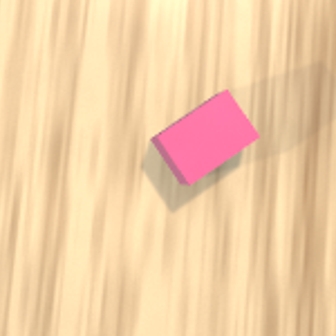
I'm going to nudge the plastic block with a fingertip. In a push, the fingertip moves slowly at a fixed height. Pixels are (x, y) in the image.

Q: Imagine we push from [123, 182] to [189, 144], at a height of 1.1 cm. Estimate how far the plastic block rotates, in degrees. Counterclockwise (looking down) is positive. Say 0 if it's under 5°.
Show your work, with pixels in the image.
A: In the image, it goes mostly right.
The center of mass is at [203, 138].
The push's line passes through the center of mass.
Pushing right, through the center of mass, slides it with almost no turn.
Answer: 0
